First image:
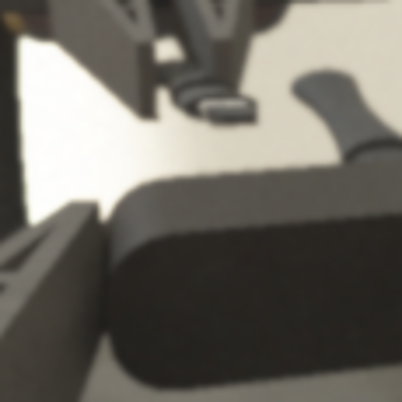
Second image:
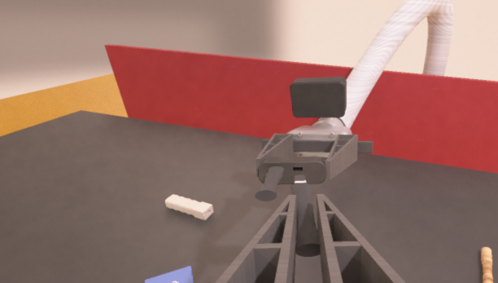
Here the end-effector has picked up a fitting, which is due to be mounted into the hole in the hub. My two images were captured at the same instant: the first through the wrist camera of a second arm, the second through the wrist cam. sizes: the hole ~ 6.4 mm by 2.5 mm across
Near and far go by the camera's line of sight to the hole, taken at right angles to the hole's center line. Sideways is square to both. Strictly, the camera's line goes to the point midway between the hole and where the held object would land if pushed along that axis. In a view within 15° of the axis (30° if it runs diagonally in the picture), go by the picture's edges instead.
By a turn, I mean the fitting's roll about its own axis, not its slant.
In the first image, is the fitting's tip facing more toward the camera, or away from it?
toward
